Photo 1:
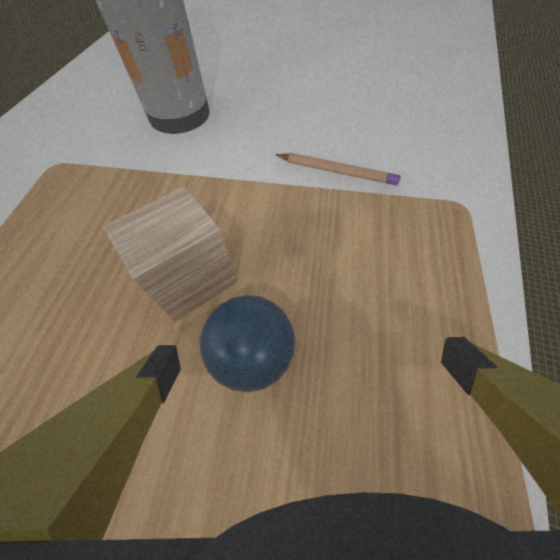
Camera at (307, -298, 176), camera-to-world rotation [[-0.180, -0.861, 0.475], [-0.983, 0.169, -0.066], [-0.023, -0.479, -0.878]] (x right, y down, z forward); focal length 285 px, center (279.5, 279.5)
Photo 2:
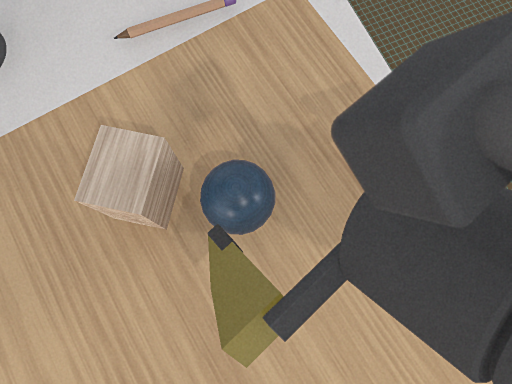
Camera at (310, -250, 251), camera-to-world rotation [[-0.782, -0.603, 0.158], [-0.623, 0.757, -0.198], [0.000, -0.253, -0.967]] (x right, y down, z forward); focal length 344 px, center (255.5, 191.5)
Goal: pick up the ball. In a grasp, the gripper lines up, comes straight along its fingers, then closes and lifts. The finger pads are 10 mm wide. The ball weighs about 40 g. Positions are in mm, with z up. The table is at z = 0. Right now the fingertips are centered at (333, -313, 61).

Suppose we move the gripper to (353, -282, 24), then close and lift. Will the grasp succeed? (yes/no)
yes

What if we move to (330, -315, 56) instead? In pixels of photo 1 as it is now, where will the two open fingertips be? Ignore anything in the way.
(188, 367) and (444, 360)

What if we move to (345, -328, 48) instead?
(220, 332) and (446, 326)

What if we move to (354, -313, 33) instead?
(197, 331) and (397, 325)

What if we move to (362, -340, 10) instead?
(250, 322) and (422, 317)
